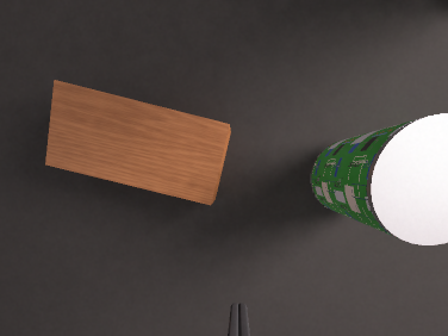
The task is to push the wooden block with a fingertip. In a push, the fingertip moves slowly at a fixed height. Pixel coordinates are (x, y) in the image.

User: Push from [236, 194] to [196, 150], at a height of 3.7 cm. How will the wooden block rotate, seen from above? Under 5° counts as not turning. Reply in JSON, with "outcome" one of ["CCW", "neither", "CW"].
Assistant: {"outcome": "CCW"}
